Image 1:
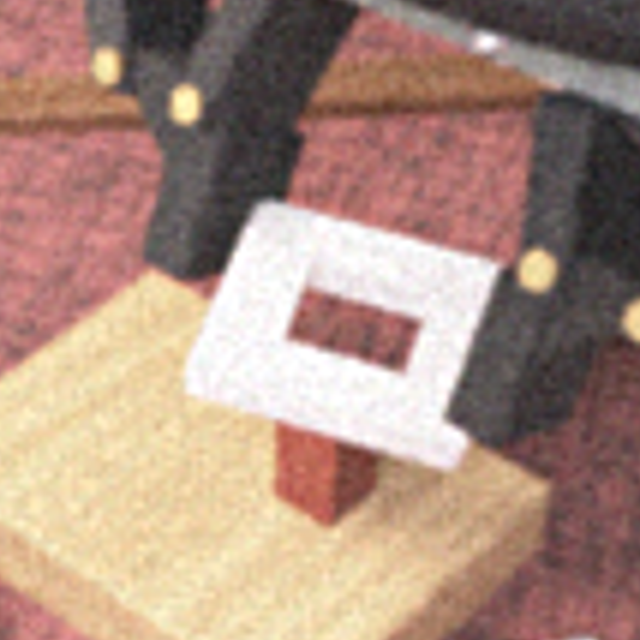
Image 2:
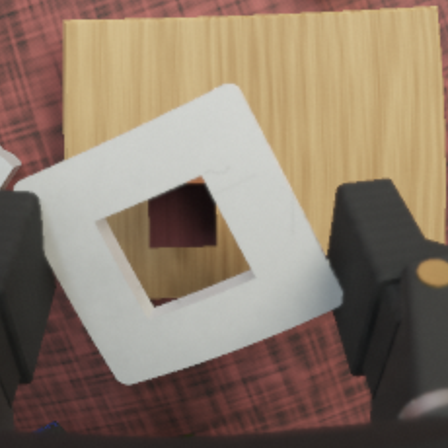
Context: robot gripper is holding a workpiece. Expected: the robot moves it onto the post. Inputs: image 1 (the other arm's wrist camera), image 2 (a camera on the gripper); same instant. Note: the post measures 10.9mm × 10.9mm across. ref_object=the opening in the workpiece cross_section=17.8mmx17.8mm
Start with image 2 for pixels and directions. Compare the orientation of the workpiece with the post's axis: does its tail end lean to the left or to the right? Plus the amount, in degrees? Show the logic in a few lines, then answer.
Leading end at [178, 241]
10 mm back along its center line: [167, 264]
If it were straight, that would be at [177, 261]
The difference has a component of 10.1 px to the left
At about 7.37 px/mm, that's 10.1 / 7.37 = 1.4 mm
Its tail end leans asin(1.4 / 10) = 8° that way, so its leading end points to the right
Answer: Left, 8°

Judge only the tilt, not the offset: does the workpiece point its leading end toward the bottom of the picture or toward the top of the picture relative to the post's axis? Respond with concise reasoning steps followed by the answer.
Leading end at [178, 241]
10 mm back along its center line: [167, 264]
If it were straight, that would be at [177, 261]
The difference has a component of 3.7 px toward the bottom of the picture
At about 6.67 px/mm, that's 3.7 / 6.67 = 0.6 mm
Its tail end leans asin(0.6 / 10) = 3° that way, so its leading end points toward the top of the picture
Answer: Up

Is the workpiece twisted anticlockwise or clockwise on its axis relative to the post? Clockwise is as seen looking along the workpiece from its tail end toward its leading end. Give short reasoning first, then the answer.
Across its leading end, its midline runs from [122, 133] to [232, 338]
Matched to the post, that would run from [175, 122] to [181, 346]
So it's rolled about 25° anticlockwise
Answer: Anticlockwise

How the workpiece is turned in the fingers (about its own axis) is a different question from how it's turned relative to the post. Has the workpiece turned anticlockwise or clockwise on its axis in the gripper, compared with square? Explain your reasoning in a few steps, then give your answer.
Across its leading end, its midline runs from [122, 133] to [232, 338]
Square in the fingers, that would run from [175, 122] to [181, 346]
So it's rolled about 25° anticlockwise
Answer: Anticlockwise

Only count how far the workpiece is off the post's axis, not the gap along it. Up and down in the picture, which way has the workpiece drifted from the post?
Down

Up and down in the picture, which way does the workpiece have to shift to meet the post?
Up

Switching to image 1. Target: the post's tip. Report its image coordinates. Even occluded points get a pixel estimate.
[331, 375]

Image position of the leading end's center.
[351, 341]

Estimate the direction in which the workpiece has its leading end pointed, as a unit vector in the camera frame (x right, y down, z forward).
[-0.09, 0.61, 0.79]

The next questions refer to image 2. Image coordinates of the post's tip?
[182, 215]

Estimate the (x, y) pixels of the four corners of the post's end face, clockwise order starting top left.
[147, 183], [216, 182], [217, 246], [149, 247]

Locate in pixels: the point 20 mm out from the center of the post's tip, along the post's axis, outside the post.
[181, 250]

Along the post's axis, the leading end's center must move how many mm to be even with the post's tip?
4.4 mm

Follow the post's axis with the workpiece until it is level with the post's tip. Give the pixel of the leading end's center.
[179, 234]

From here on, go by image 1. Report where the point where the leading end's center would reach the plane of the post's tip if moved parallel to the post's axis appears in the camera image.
[349, 365]
